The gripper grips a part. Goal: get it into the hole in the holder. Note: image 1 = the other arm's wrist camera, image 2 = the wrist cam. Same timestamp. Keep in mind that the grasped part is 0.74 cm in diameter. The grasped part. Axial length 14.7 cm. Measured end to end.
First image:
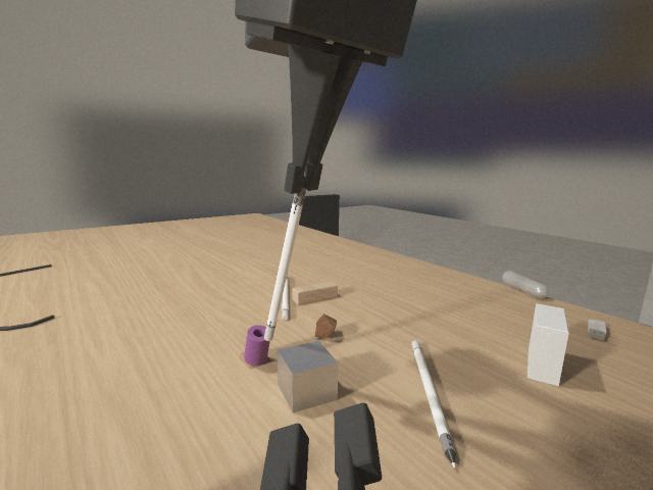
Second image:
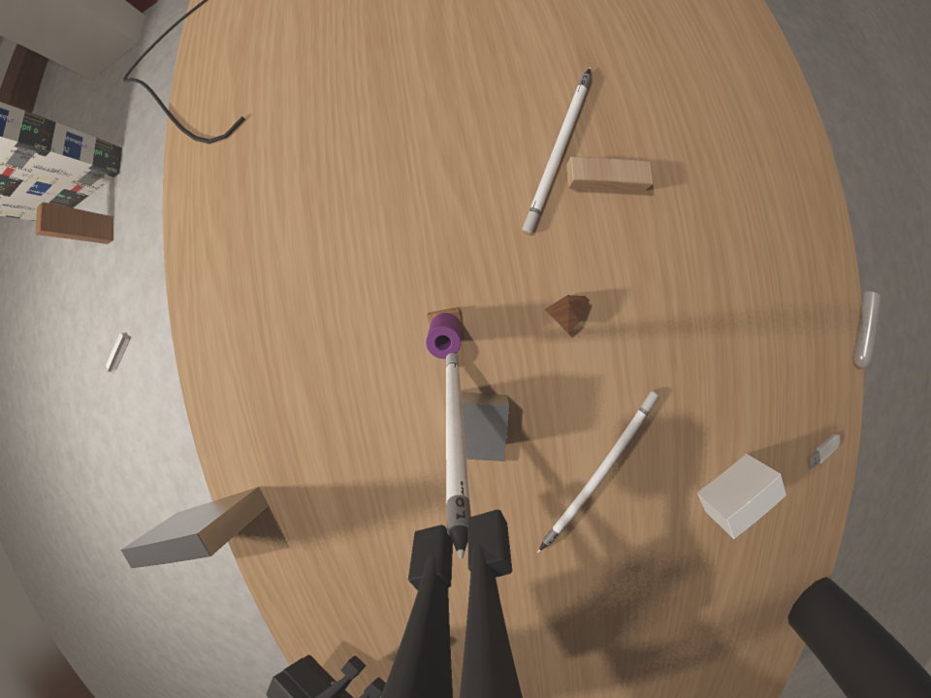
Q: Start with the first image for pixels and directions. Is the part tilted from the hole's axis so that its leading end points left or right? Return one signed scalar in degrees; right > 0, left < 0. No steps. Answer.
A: -2
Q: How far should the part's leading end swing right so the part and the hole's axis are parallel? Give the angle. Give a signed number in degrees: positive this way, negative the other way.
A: 2
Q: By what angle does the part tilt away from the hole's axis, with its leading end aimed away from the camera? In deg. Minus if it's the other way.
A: -2
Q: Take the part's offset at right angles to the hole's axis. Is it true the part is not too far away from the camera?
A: Yes
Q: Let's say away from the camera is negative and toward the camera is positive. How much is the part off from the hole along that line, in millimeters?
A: +6.7 mm
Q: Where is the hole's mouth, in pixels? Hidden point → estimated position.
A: (259, 332)
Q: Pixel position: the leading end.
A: (268, 338)
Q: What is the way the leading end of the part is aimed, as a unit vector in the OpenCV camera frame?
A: [-0.23, 0.88, 0.41]
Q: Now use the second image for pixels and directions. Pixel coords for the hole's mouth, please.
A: (443, 343)
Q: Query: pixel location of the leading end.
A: (452, 358)
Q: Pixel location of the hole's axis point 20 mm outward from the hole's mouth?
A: (441, 356)
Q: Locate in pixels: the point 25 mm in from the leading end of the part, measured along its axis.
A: (452, 375)
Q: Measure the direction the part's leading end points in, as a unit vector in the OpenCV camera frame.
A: [-0.05, -0.35, 0.93]
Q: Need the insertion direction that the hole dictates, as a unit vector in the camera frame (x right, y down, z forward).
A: [0.01, -0.37, 0.93]
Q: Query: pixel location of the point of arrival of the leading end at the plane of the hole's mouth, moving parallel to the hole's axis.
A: (452, 358)
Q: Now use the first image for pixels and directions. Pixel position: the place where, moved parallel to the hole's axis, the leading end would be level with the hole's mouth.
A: (268, 339)
